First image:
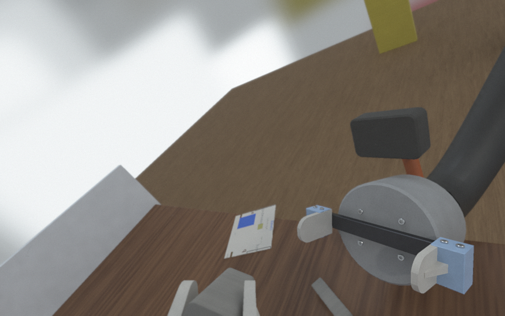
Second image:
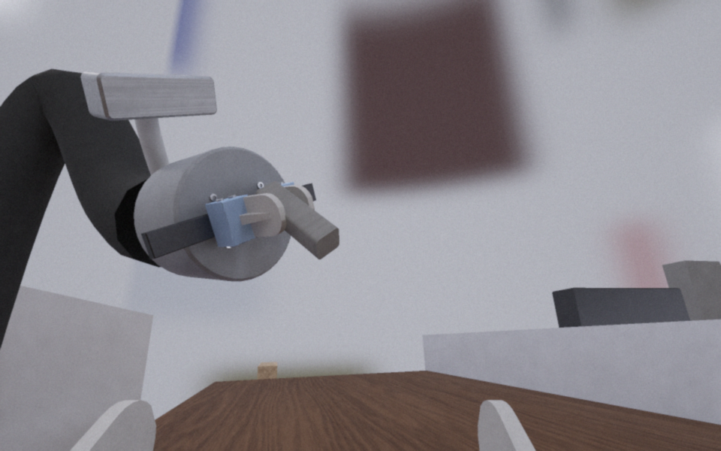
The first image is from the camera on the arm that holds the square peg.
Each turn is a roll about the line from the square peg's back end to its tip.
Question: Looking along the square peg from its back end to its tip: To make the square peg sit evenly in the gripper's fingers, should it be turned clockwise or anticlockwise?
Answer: Anticlockwise
